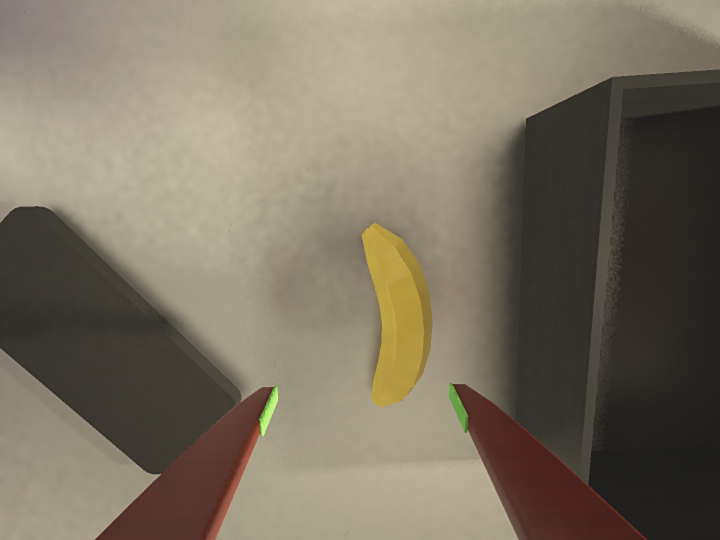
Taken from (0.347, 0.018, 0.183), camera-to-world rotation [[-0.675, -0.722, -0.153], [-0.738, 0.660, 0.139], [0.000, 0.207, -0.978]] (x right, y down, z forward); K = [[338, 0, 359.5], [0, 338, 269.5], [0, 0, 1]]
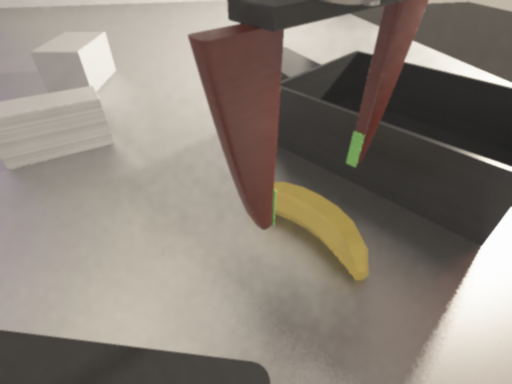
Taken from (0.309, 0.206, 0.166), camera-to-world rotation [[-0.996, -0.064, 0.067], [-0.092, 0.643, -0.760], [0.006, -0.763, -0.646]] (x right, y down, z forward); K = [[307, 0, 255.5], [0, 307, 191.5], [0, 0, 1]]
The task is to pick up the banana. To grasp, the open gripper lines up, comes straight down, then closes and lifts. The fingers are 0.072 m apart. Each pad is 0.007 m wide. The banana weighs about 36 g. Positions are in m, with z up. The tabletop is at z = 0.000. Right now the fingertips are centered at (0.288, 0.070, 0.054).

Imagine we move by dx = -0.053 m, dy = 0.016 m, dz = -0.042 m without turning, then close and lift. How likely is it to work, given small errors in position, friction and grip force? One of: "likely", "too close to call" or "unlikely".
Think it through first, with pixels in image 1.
Open fingertips: (341, 430) and (467, 428)
Their height above the table: 0.013 m
Way in: clear.
Between the pads: nothing. They close 0.013 m to the side of it.
Answer: unlikely
